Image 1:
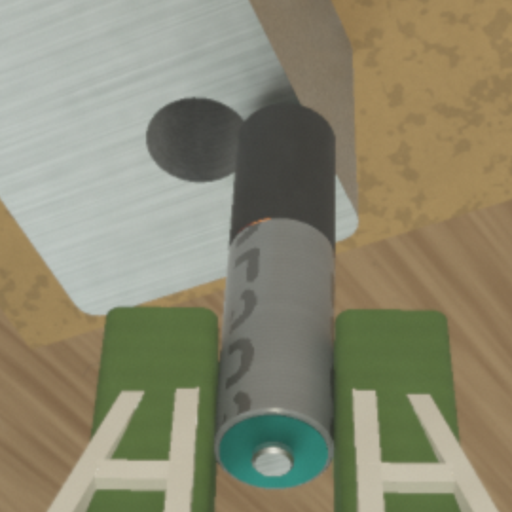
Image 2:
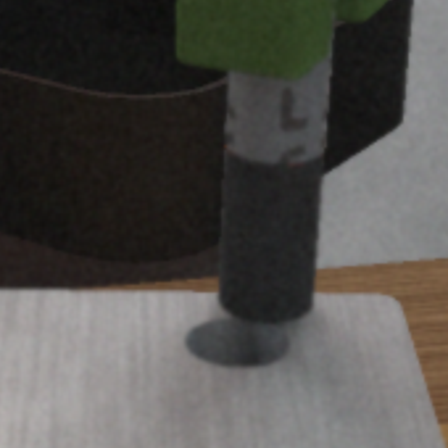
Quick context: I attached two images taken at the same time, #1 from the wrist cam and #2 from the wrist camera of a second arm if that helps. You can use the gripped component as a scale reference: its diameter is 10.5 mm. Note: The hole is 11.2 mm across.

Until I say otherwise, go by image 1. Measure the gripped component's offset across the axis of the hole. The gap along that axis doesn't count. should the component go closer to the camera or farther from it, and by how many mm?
farther from the camera, 1 mm
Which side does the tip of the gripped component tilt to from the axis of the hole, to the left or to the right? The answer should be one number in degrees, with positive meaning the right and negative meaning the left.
+1
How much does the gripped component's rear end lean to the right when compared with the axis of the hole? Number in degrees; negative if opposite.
-1
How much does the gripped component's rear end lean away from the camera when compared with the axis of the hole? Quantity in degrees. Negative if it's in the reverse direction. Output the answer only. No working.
+1
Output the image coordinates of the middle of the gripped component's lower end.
(286, 141)
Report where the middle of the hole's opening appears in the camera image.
(198, 140)
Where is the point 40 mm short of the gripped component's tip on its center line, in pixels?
(274, 419)
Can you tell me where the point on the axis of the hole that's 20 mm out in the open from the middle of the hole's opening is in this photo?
(187, 265)
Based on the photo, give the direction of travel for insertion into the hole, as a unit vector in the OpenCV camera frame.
[0.01, -0.71, 0.70]
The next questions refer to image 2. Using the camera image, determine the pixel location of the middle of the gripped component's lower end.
(265, 303)
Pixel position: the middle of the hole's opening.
(238, 342)
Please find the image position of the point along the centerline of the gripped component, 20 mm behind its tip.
(275, 134)
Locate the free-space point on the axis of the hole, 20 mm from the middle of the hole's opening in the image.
(246, 165)
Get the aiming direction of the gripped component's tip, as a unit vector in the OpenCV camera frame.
[-0.05, 0.90, 0.43]
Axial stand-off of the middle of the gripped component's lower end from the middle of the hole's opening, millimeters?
0 mm
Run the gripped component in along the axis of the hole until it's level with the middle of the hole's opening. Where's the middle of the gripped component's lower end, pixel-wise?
(265, 305)
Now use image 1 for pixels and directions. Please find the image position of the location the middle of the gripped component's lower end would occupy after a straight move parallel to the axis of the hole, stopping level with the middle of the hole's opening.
(286, 140)
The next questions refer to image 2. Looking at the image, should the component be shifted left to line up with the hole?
Yes
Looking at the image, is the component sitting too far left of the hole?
No
